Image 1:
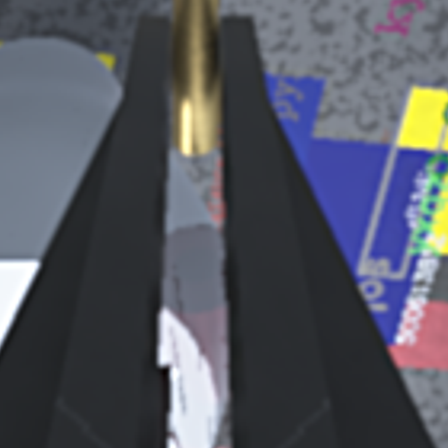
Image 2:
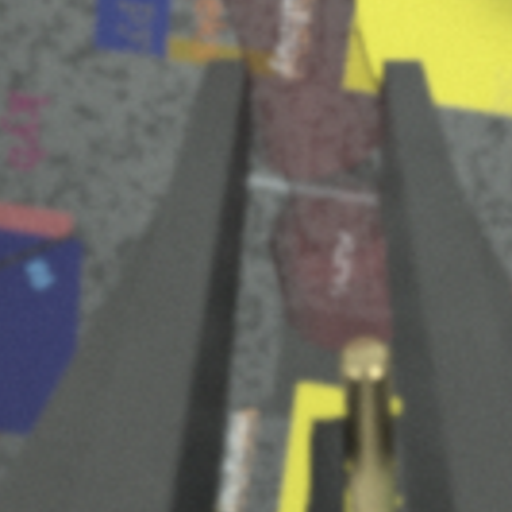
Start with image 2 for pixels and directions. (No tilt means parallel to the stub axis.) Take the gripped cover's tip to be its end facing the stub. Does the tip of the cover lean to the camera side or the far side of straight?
It leans to the camera side, by 3°.

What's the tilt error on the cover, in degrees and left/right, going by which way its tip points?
7° right

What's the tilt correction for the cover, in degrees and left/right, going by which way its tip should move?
7° left

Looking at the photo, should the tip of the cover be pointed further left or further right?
It should be pointed further left.

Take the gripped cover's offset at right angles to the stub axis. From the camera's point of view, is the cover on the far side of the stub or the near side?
The near side
